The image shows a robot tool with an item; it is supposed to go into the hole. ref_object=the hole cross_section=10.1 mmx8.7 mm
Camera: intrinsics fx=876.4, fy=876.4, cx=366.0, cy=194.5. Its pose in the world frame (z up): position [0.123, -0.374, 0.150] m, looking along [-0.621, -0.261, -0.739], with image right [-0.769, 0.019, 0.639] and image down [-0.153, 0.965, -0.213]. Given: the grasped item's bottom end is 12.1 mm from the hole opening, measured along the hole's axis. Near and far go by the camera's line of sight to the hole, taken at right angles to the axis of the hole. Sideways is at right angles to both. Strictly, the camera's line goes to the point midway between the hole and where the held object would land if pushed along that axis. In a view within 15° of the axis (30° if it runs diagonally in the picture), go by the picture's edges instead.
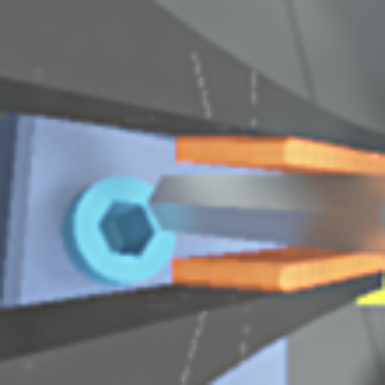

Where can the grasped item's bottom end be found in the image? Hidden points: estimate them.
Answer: (175, 202)
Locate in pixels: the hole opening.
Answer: (127, 228)
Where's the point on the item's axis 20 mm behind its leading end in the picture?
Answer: (239, 206)
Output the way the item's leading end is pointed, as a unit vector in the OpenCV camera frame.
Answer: [-0.60, -0.02, 0.80]
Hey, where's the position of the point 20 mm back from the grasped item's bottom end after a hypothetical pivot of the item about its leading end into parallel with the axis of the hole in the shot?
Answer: (245, 172)
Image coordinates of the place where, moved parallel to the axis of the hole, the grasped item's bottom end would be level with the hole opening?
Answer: (139, 218)
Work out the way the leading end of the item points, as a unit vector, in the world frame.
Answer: [-0.03, -0.23, -0.97]
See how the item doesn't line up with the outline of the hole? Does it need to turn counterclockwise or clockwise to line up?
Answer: clockwise
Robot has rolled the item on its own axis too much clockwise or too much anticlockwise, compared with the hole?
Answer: anticlockwise
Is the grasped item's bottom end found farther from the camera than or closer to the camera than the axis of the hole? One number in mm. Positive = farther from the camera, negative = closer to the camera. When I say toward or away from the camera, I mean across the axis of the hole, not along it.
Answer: 2.6
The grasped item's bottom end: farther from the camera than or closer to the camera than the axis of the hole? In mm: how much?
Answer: 2.6 mm farther
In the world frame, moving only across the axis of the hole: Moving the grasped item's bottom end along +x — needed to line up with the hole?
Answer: Yes
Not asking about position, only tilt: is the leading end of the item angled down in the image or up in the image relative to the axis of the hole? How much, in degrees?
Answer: 11° up
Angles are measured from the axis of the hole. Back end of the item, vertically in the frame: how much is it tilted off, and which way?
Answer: 11°, down
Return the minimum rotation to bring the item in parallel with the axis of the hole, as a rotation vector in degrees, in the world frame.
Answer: [14, -2, 0]
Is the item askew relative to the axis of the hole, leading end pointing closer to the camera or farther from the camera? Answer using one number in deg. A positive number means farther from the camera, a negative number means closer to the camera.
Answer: 8
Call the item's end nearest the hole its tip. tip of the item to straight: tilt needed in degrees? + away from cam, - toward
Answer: -8°
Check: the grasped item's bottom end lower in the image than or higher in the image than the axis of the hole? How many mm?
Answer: 0.8 mm higher
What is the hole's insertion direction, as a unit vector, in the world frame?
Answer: [0.00, 0.00, -1.00]
